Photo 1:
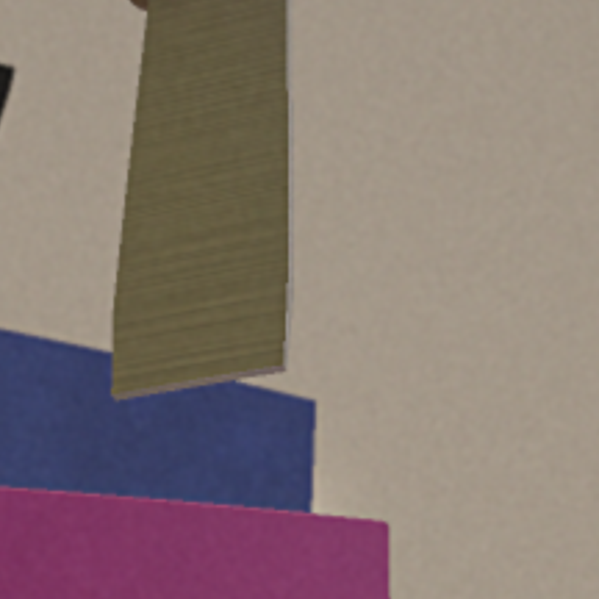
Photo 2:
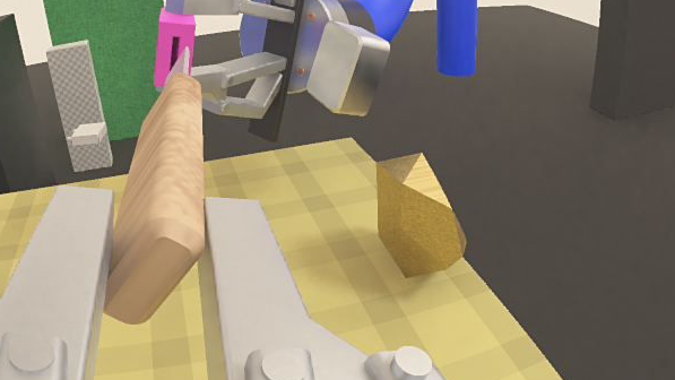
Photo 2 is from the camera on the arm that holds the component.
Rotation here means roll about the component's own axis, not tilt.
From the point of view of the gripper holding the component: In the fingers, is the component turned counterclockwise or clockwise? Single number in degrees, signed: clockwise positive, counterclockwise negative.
26
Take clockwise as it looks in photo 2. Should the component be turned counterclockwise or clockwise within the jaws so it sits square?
Counterclockwise
